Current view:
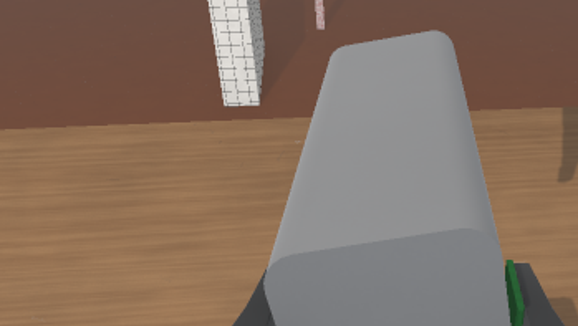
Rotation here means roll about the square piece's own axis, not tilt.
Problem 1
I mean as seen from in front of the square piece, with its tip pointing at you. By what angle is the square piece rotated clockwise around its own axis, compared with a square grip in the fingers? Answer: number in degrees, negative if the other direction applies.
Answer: 10

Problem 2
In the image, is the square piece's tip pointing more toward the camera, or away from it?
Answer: Away
